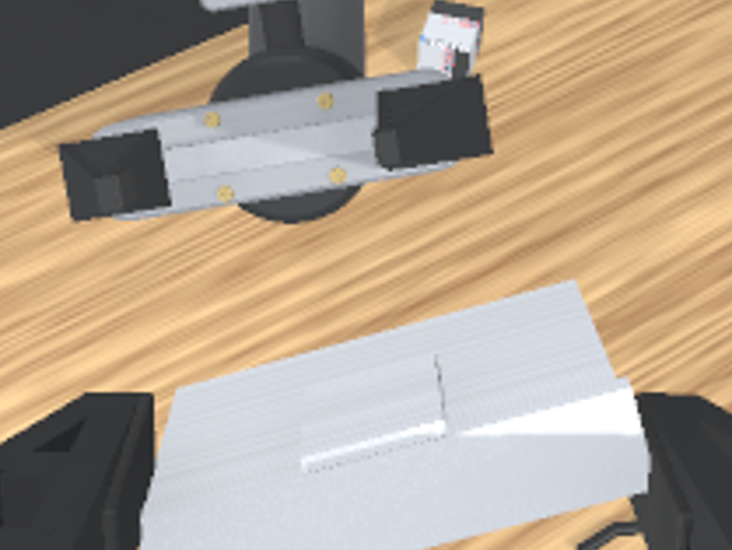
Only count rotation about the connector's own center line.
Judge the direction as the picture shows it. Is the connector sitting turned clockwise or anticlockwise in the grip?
anticlockwise

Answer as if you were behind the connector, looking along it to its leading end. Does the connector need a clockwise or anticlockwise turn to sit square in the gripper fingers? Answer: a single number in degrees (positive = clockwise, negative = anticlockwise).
17

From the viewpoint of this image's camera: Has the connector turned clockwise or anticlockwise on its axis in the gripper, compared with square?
anticlockwise

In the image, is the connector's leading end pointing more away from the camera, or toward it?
away
